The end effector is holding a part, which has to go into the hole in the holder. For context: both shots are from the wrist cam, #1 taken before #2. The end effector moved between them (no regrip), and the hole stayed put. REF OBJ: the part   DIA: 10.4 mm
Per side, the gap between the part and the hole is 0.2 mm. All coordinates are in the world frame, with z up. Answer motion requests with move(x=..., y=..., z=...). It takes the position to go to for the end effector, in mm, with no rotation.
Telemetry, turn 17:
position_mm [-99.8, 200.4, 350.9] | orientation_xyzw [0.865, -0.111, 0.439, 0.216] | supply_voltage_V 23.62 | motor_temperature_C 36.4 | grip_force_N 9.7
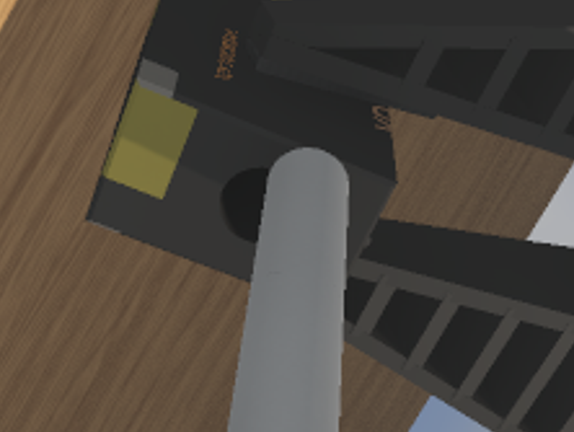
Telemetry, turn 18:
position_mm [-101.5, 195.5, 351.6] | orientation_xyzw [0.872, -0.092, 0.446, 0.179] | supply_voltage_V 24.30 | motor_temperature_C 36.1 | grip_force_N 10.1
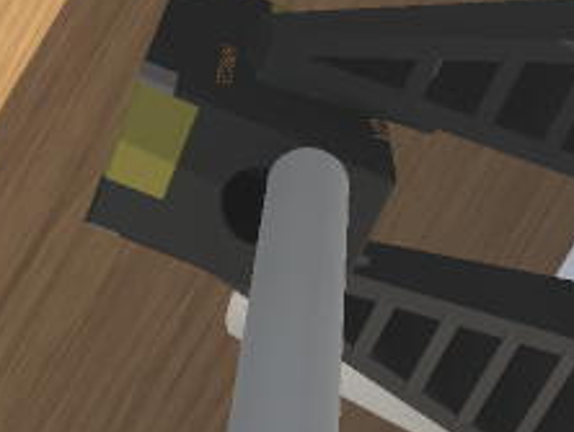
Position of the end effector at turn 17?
[-99.8, 200.4, 350.9]

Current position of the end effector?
[-101.5, 195.5, 351.6]
